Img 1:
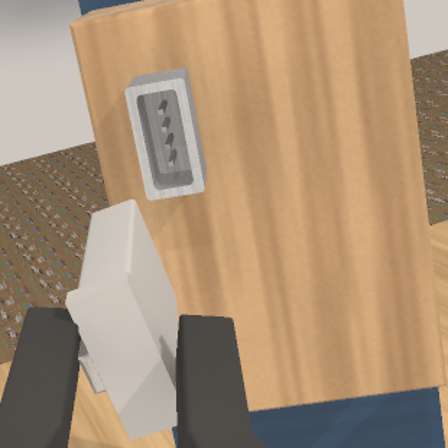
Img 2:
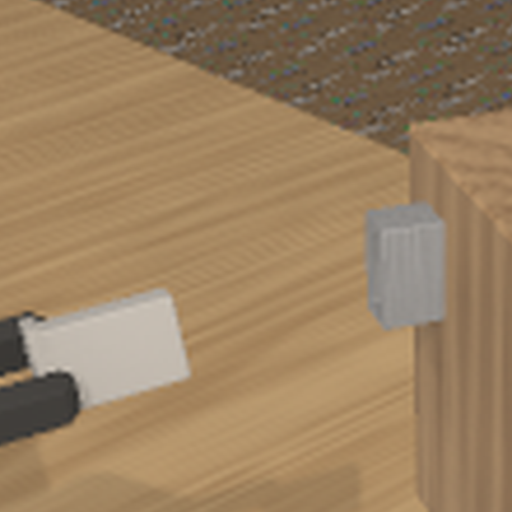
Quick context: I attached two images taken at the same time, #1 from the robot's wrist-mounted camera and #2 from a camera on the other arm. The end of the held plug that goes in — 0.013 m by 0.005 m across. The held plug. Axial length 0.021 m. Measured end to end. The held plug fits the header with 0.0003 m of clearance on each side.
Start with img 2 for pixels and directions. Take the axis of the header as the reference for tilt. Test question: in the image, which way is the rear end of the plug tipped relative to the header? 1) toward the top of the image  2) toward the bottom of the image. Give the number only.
2
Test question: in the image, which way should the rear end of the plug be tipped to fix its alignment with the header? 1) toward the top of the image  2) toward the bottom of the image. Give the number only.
1
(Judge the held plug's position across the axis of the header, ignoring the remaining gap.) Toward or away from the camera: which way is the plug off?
Away from the camera
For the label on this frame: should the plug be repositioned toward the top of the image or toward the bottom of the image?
Top
